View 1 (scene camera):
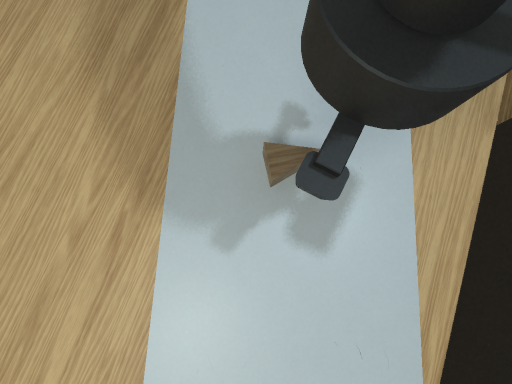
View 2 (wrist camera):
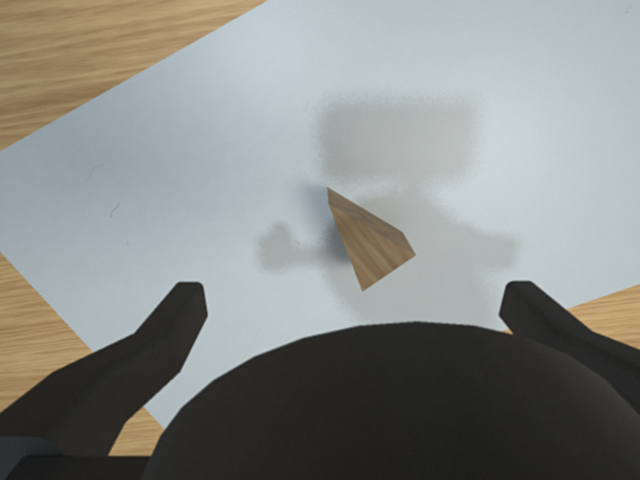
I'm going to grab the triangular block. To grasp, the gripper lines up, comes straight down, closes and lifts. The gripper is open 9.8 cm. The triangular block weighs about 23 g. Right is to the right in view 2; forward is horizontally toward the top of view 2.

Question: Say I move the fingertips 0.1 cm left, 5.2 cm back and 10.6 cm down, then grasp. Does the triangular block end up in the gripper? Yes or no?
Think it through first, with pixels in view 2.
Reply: Open fingertips: (261, 276) and (408, 276)
Their height above the table: 1.2 cm
Way in: clear.
The fingers overlap it by 2.3 cm from their tips.
They only catch its edge, so the first finger pushes it aside.
Answer: No

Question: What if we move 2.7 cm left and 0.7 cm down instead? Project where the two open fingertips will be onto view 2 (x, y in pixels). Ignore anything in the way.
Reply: (136, 289) and (416, 288)

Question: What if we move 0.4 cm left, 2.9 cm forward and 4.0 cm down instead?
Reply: (216, 184) and (459, 184)

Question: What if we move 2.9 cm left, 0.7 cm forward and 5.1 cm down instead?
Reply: (172, 224) and (387, 224)

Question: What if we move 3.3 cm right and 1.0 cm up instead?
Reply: (305, 319) and (626, 318)
